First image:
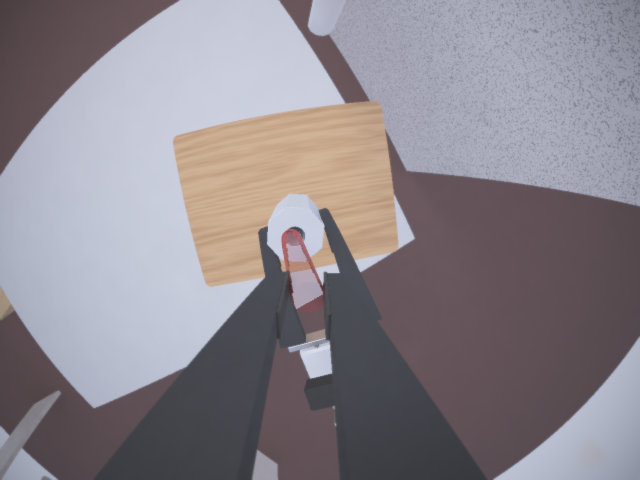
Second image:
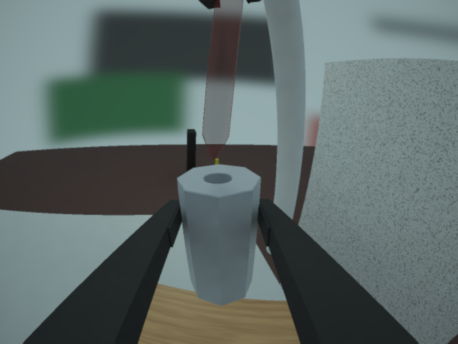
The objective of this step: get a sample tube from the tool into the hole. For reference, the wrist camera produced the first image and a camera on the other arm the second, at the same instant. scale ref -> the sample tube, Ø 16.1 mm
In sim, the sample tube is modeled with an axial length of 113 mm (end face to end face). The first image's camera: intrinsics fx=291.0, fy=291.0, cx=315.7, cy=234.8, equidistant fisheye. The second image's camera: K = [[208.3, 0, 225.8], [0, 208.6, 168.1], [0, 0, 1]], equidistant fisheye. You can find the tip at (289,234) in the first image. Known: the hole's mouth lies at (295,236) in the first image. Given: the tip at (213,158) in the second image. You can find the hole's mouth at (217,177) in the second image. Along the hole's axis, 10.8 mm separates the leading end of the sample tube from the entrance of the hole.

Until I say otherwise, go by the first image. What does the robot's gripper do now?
Tilt the sample tube's back end 6° to the left, pivoting on its tip. Move the sample tube 4.1 mm to the right and 4.8 mm toward the bottom of the picture. Then push it straight in.
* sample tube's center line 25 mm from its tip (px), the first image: (292,243)
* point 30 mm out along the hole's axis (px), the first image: (294,246)
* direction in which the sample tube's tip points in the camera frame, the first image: [-0.16, -0.26, 0.95]
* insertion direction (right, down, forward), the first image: [-0.05, -0.26, 0.96]
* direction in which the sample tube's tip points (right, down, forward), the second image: [-0.10, 0.93, 0.36]
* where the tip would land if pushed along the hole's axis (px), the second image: (214,174)
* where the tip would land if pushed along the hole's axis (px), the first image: (290,231)
